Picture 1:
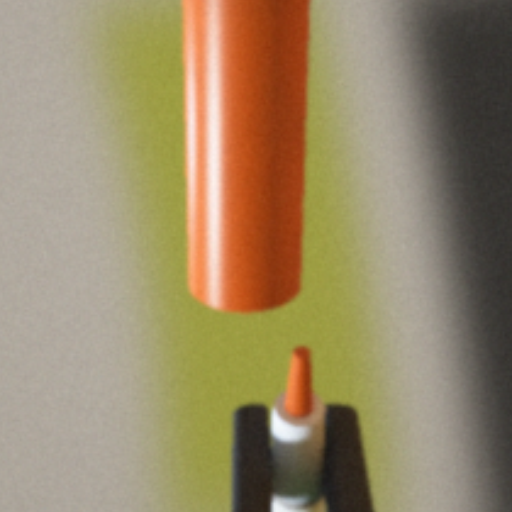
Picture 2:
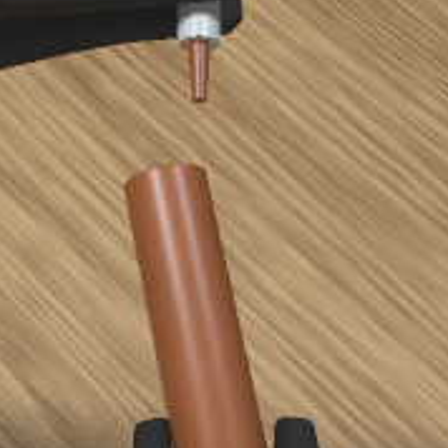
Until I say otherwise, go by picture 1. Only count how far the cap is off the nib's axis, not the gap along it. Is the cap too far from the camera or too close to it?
Too close to the camera, by 5.4 mm.
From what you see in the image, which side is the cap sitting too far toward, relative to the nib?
The left
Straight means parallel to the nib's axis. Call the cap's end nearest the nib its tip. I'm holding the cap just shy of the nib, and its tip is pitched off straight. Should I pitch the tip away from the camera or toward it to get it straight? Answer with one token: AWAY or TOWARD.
AWAY
